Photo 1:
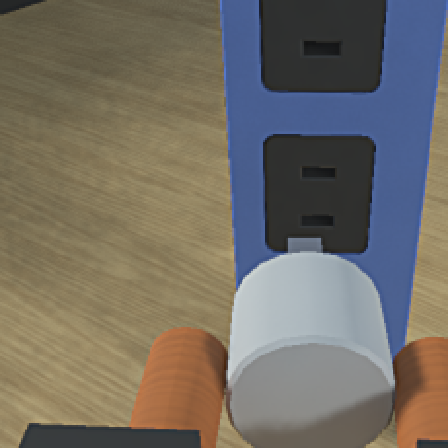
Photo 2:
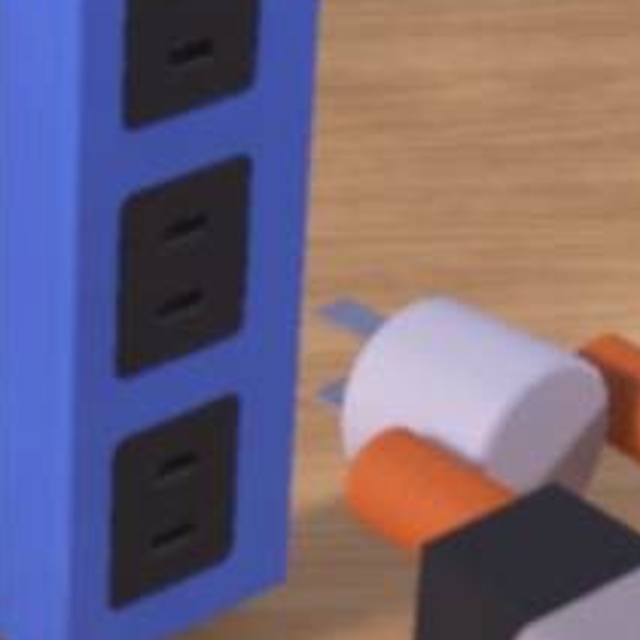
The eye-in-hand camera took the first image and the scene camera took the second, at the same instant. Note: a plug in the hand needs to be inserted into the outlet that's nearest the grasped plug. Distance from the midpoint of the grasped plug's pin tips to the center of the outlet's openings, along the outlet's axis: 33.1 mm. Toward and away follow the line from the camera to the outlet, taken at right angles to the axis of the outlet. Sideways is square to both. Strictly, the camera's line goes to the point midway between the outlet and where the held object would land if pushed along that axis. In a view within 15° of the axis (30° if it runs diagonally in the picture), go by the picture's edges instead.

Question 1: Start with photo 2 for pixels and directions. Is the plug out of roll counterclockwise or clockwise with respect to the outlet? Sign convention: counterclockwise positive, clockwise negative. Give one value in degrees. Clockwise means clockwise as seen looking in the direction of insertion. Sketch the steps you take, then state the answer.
Across its tip, its midline runs from (325, 392) to (328, 303)
Matched to the outlet, that would run from (325, 392) to (327, 303)
So it's rolled about 1° clockwise
Answer: -1
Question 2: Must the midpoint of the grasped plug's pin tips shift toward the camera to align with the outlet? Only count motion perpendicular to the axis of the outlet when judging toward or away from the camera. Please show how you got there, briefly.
Photo 2: tip at (326, 348), outlet at (183, 267)
Photo 1: tip at (303, 268), outlet at (317, 198)
Let g be the gap along the axis, d the offset away from photo 2's camera, and s the offset downward in photo 2
s ≈ -0.7 mm
In photo 2 it looks 22.8 mm out along the axis: 0.76 g + 0.65 d = 22.8
In photo 1 it looks -2.2 mm across the axis (right is positive): 0.77 d - 0.64 s = -2.2
Solving: g = 32.9 mm, d = -3.4 mm
Answer: No
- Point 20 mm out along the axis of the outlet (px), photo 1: (316, 244)
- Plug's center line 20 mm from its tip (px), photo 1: (306, 328)
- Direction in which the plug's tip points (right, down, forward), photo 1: [0.00, -0.60, 0.80]
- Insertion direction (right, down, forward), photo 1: [0.05, -0.63, 0.77]
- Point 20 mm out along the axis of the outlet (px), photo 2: (275, 322)
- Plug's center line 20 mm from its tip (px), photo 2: (432, 399)
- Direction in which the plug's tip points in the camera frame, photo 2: [-0.74, -0.33, 0.59]
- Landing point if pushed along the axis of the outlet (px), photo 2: (172, 255)
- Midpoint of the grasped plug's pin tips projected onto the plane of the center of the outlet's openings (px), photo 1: (308, 187)
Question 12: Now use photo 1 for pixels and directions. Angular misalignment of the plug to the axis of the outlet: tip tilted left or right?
Left
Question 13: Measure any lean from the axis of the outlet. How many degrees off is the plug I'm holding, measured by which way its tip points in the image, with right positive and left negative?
-3°
